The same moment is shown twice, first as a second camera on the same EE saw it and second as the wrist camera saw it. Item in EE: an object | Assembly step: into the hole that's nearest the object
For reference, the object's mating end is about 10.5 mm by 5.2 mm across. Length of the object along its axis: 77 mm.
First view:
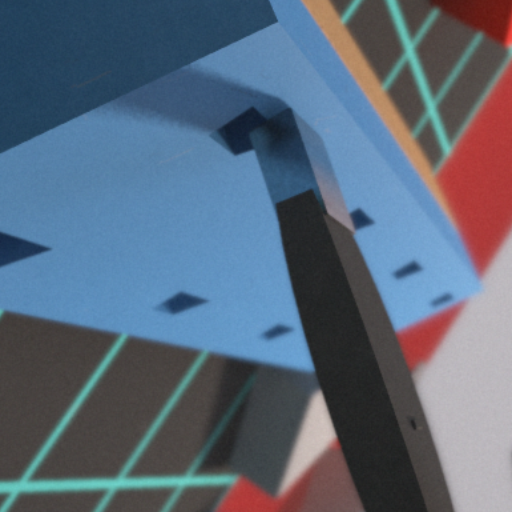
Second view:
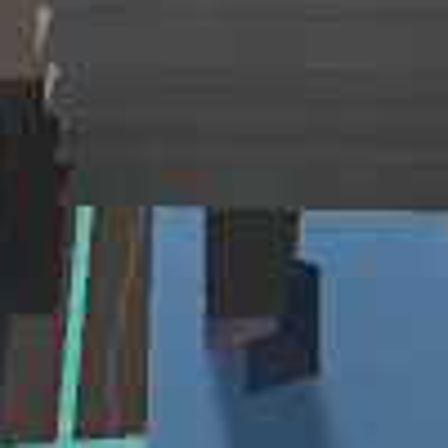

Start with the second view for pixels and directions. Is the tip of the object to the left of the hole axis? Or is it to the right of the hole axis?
Left

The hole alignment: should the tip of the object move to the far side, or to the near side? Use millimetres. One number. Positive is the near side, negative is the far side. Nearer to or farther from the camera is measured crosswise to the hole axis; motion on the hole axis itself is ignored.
+2.8

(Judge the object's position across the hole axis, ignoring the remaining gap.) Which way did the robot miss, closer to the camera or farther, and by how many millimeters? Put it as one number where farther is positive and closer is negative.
+2.8 mm
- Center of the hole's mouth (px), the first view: [246, 134]
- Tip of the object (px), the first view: [283, 131]
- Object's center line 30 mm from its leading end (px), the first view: [379, 411]
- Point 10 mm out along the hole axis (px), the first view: [282, 223]
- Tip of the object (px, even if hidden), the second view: [239, 279]
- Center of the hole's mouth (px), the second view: [282, 317]
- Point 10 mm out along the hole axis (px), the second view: [279, 274]
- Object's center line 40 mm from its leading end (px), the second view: [251, 65]
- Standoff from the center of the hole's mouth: 0.3 mm
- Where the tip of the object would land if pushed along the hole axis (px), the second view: [239, 281]
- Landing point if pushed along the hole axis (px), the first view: [282, 128]
